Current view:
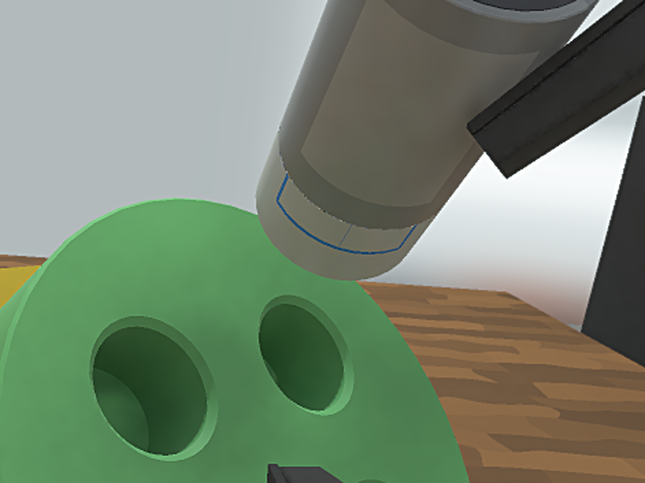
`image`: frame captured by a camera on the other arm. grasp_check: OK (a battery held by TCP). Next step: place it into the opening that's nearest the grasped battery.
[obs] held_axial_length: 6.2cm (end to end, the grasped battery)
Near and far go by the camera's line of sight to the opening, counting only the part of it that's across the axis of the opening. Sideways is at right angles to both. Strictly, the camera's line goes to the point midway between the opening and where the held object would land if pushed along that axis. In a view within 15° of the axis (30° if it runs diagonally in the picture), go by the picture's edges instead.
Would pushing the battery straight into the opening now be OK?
Not yet. Swing the battery's tail end 16° down in the image and 22° away from the camera, pivoting on its tip. Shift the battery 9.9 mm down in the image and 15.3 mm towards the camera. Then push it straight in.
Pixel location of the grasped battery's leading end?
(336, 209)
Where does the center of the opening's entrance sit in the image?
(157, 386)
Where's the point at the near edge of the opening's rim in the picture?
(112, 418)
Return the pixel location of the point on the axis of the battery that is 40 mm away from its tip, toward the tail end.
(423, 51)
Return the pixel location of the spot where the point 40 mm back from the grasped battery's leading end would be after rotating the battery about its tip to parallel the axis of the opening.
(518, 78)
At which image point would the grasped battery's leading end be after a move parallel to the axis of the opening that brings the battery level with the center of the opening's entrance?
(171, 328)
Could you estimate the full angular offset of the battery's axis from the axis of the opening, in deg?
27°
